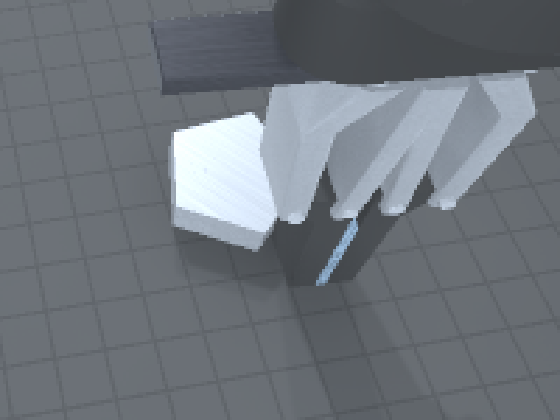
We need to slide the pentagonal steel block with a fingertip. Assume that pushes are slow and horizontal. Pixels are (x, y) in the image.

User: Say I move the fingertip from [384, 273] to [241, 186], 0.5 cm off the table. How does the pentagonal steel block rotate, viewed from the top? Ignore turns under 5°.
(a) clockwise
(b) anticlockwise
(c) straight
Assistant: c
